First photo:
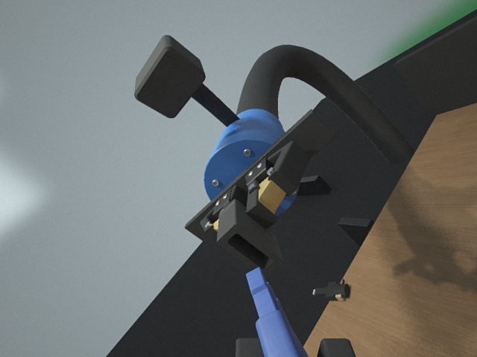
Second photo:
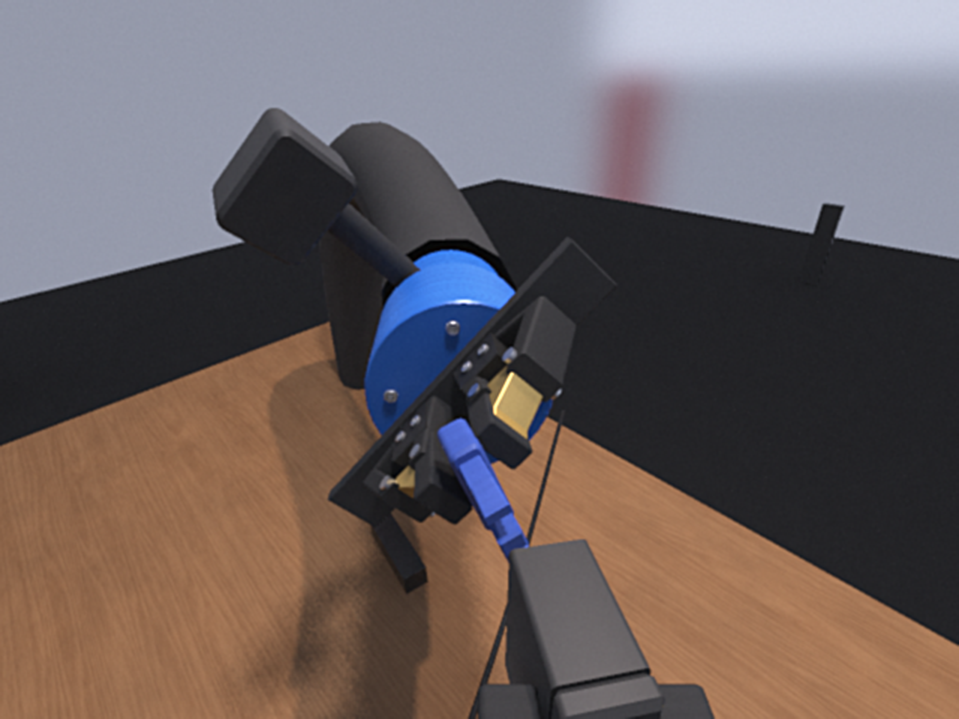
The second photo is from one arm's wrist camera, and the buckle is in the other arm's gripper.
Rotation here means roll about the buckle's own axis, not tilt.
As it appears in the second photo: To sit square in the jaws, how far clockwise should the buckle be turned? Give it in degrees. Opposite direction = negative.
-26
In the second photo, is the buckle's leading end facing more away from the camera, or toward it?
toward
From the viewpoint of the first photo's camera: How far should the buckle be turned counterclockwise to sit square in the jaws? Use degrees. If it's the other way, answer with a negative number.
-26
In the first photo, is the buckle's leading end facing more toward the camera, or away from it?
away
